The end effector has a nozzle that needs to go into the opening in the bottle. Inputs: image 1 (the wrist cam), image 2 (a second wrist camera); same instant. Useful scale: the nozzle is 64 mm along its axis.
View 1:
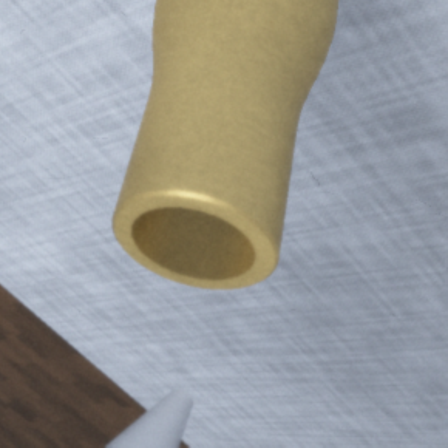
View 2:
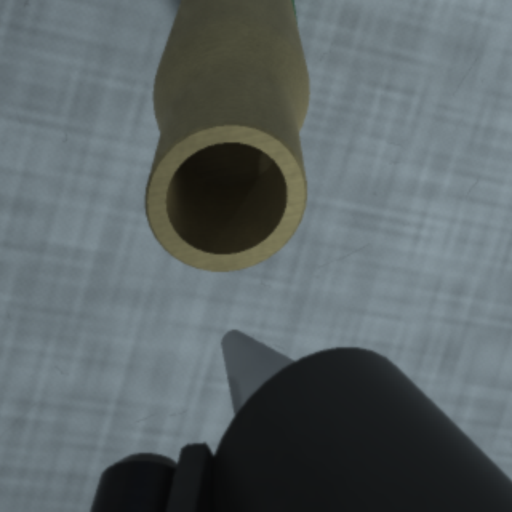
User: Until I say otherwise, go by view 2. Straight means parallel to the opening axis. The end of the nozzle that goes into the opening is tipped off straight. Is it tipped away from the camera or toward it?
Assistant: away

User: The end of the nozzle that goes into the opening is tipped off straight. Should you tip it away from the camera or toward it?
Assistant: toward

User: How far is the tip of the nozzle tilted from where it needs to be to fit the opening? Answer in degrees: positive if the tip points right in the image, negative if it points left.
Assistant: -19°

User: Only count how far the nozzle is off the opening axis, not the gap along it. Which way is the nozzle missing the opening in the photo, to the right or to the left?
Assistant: It's missing it to the right.

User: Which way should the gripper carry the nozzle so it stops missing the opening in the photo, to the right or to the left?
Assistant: It should carry it to the left.

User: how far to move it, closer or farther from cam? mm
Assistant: closer, 5.8 mm

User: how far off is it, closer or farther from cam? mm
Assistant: farther, 5.8 mm

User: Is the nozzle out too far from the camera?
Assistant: Yes
